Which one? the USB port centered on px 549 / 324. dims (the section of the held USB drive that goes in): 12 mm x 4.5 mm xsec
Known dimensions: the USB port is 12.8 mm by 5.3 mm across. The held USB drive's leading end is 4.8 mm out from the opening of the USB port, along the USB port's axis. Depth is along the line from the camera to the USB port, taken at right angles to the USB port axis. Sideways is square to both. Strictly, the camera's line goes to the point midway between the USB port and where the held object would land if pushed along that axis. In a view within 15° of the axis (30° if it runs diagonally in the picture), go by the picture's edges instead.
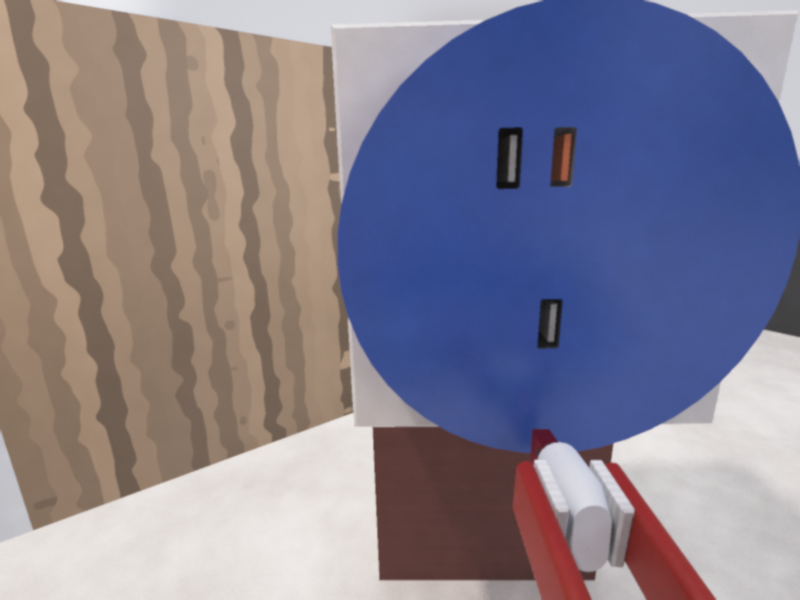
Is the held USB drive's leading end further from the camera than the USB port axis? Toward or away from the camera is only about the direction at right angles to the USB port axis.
Yes
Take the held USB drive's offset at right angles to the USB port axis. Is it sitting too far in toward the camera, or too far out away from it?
Too far out away from it
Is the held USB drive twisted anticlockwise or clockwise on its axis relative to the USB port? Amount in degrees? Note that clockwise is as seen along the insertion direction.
1° clockwise
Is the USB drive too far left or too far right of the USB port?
left
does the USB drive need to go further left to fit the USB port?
no
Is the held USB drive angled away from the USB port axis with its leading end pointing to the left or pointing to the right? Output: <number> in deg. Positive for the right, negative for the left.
-4
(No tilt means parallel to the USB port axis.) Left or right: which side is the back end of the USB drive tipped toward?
Right
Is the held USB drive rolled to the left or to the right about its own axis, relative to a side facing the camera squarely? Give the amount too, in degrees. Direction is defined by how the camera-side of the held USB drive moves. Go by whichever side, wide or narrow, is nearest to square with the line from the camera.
31° right
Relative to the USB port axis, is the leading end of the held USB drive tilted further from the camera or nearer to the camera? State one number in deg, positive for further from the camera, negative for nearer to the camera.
5
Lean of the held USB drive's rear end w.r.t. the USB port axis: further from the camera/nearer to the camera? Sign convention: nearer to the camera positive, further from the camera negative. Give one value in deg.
5
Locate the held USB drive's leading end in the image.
(539, 450)
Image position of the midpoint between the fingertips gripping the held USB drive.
(564, 485)
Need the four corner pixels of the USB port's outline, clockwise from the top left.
(540, 299), (563, 298), (558, 348), (536, 348)
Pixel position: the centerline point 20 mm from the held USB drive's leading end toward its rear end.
(569, 501)
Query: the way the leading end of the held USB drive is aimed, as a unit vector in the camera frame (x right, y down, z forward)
[0.02, -0.17, 0.98]
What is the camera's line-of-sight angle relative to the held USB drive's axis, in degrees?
33
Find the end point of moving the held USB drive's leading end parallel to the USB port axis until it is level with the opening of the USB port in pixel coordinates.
(533, 439)
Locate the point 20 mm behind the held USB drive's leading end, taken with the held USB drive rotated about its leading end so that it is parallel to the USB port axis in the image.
(568, 510)
